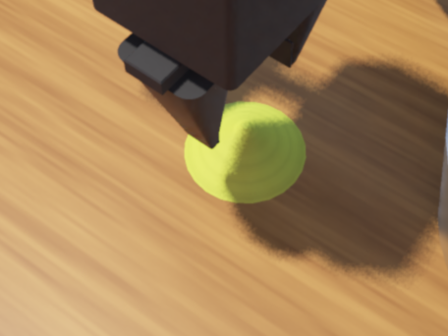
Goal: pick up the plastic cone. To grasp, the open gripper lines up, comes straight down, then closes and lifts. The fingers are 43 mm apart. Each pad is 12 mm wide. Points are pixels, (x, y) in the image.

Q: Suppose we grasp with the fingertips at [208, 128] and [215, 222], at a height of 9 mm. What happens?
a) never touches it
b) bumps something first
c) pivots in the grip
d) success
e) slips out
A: b
